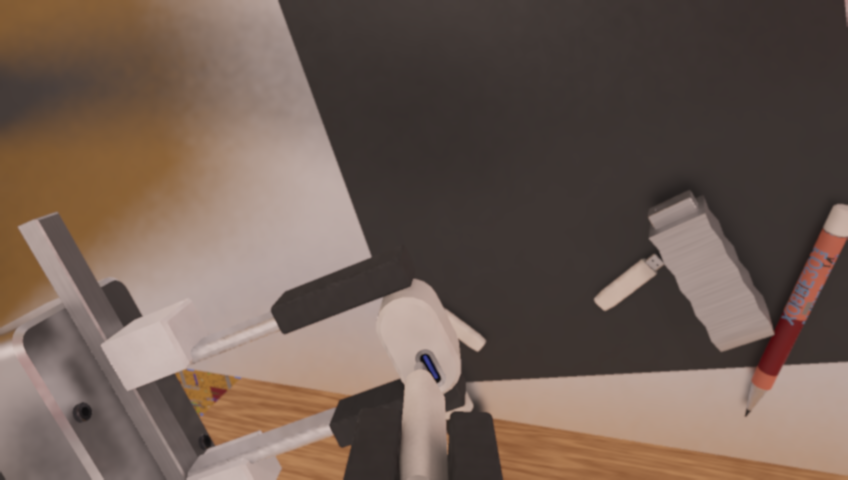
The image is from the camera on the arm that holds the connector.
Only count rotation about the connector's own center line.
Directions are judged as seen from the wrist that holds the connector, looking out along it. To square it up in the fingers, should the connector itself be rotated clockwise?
Yes
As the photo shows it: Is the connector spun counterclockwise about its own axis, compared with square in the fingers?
Yes
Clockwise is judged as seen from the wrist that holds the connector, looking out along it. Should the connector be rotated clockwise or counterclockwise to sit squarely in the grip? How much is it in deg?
32° clockwise
